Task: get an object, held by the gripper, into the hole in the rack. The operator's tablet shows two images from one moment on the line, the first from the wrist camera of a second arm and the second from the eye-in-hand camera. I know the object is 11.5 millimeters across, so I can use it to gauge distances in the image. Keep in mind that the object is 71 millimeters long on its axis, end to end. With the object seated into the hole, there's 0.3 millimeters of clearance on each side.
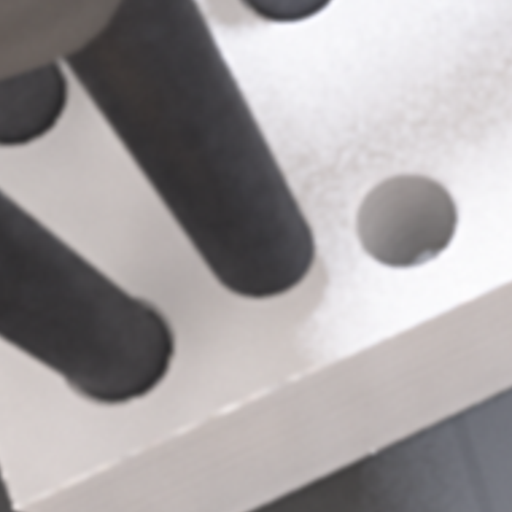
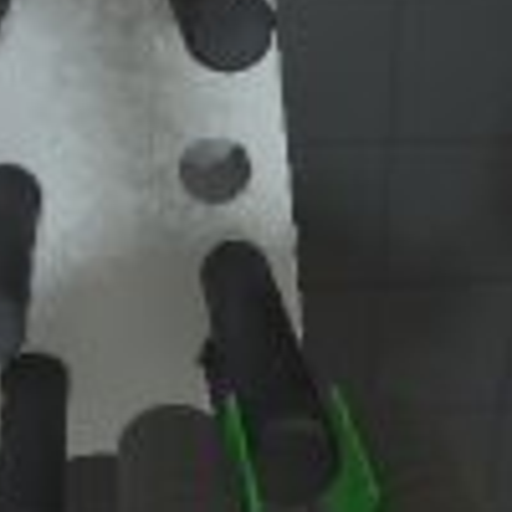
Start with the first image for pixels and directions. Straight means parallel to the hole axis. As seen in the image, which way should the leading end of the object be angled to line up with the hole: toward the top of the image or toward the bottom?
top
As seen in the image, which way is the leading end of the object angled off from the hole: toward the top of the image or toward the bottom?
bottom
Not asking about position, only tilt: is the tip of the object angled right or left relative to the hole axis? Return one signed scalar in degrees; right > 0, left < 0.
-5
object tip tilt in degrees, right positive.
-5
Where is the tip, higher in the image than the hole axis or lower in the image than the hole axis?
Lower
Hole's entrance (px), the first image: (404, 217)
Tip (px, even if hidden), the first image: (264, 254)
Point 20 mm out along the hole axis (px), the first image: (353, 132)
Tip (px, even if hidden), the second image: (234, 270)
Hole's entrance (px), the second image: (215, 172)
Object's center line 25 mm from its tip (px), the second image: (250, 323)
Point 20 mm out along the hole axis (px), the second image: (229, 215)
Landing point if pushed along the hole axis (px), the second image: (229, 254)
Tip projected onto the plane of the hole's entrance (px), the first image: (287, 280)
